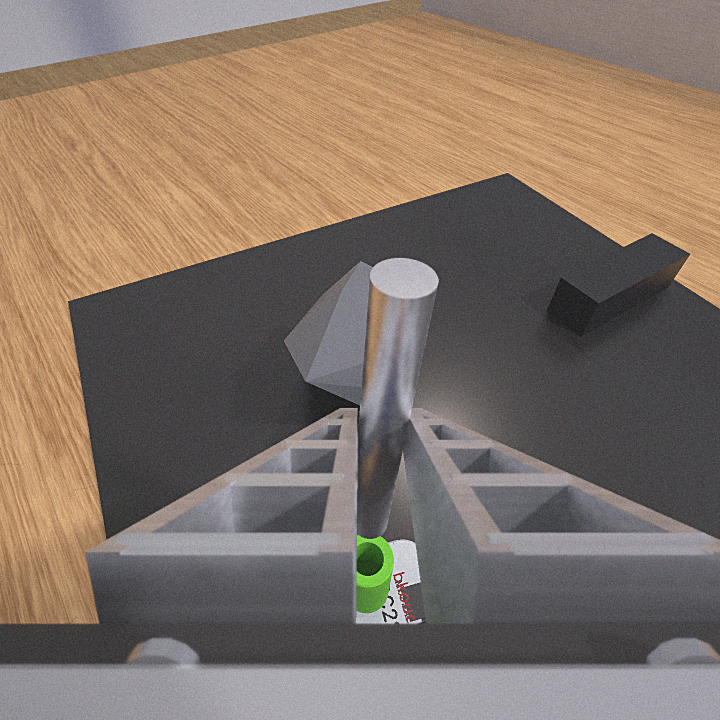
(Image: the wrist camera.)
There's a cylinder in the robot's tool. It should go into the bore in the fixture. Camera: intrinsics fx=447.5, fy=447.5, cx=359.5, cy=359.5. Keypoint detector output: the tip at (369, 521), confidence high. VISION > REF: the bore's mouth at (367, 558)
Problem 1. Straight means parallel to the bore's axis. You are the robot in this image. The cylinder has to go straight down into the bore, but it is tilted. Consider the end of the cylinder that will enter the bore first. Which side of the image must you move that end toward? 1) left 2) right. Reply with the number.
2
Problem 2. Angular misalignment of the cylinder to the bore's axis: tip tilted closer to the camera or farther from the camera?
Closer
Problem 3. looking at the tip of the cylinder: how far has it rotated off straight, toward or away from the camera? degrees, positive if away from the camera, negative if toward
-3°
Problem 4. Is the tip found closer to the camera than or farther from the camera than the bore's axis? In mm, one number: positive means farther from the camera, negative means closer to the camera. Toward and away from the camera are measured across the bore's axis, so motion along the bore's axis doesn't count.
0
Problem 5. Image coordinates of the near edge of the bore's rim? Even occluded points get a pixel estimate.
(367, 575)
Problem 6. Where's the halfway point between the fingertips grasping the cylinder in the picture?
(380, 430)
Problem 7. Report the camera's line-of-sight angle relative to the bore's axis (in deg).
17
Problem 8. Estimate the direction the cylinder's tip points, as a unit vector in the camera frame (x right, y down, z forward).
[-0.05, 0.69, 0.72]
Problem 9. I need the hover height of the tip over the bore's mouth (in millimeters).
31
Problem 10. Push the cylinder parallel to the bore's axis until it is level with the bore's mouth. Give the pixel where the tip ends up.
(367, 559)
